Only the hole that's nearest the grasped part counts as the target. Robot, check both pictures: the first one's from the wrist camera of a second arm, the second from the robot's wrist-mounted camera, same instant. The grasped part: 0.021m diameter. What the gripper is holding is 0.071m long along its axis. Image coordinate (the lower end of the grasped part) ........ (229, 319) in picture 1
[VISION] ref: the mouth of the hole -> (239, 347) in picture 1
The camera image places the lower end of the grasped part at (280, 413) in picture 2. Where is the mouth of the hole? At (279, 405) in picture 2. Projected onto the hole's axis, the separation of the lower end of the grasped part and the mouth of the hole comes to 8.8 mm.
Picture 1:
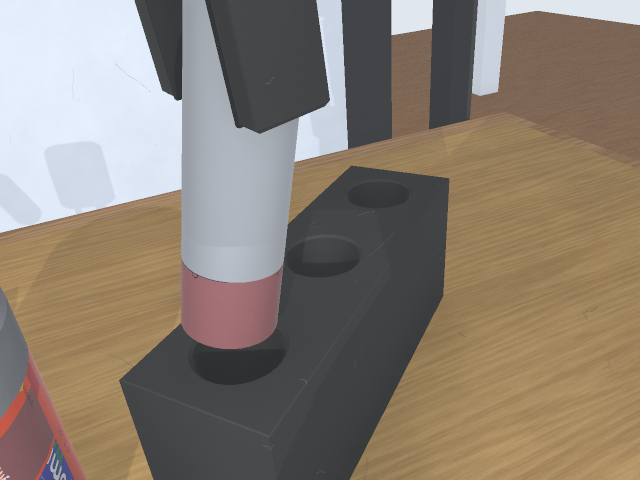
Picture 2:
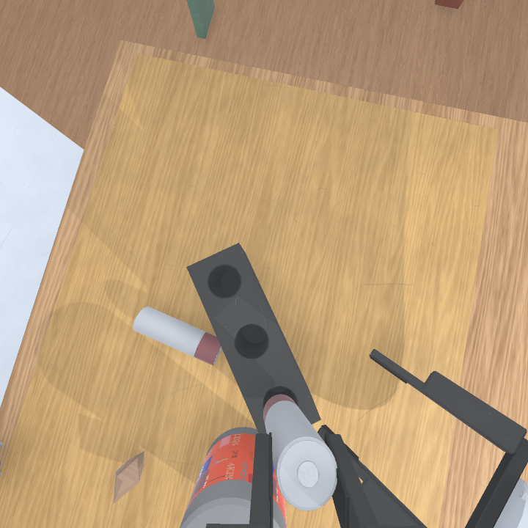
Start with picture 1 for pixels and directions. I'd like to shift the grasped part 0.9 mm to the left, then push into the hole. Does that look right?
Not yet. That move goes the wrong way. Tilt the grasped part's back end 11° to the left, pivoting on its tip. Move the grasped part 0.9 mm to the right. Then slide it straight in.
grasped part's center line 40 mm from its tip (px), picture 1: (239, 146)
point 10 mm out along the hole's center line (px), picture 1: (232, 313)
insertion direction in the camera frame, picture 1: [0.07, 0.86, 0.51]
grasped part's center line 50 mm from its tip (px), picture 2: (296, 448)
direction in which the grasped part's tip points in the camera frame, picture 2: [-0.08, 0.28, 0.96]
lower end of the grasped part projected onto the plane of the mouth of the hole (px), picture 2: (280, 406)
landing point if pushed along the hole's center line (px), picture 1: (235, 349)
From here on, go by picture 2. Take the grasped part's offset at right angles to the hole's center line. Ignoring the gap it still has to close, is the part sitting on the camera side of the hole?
No
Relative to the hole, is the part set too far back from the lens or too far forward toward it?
Too far back from the lens, 1.0 mm.
